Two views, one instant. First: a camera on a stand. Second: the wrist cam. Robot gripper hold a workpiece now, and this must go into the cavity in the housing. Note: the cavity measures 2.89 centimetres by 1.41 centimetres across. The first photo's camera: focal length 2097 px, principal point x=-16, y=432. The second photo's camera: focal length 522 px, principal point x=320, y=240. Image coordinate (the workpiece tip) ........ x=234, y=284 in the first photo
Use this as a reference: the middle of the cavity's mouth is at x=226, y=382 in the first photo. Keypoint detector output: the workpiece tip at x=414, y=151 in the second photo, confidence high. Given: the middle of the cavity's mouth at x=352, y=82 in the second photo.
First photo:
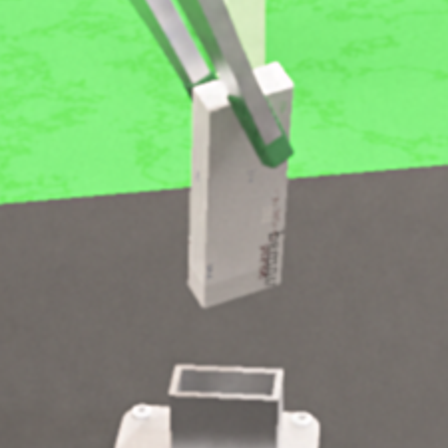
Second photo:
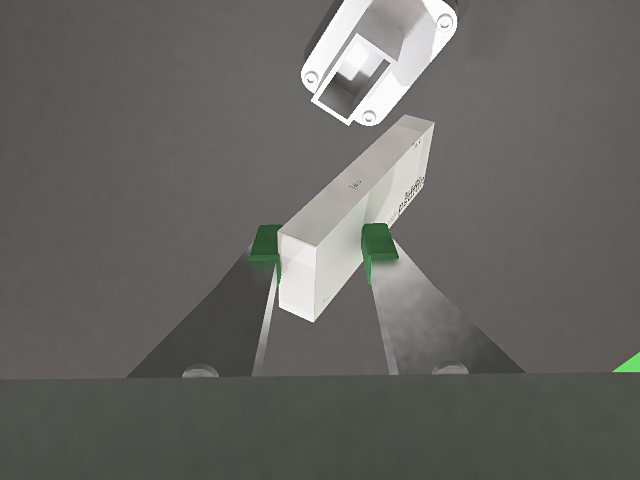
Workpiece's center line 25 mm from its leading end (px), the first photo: x=236, y=227
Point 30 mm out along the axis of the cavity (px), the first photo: x=226, y=294
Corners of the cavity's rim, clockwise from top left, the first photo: x=181, y=368, x=276, y=372, x=272, y=396, x=175, y=391
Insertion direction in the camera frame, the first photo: [0.06, 0.85, 0.52]
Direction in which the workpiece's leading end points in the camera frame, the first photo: [0.06, 0.64, 0.77]
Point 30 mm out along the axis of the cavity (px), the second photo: x=336, y=124
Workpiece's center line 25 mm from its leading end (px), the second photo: x=385, y=182
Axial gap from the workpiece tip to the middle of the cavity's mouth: 1.72 cm
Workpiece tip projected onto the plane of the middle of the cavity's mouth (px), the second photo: x=418, y=126
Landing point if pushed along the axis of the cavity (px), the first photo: x=234, y=333
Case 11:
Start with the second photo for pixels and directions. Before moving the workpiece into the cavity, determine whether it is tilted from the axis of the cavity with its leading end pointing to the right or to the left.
Right
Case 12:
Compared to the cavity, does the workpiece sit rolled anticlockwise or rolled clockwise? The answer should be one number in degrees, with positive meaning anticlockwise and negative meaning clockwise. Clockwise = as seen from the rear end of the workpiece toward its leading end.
+31
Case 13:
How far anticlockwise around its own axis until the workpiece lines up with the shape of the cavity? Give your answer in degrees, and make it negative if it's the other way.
-31
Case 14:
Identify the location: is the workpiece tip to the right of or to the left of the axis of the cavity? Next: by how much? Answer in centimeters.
2.82 cm right
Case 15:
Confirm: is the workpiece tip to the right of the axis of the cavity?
Yes
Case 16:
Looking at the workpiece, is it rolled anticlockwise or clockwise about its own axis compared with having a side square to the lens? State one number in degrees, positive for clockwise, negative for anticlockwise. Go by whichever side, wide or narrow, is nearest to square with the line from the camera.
-30
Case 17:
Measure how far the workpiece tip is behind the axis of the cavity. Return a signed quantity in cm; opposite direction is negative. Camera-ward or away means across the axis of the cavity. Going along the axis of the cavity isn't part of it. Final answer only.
+1.12
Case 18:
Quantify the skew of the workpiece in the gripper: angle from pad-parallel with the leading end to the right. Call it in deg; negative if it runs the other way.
+30
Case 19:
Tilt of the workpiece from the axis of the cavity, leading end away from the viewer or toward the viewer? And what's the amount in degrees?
4° away
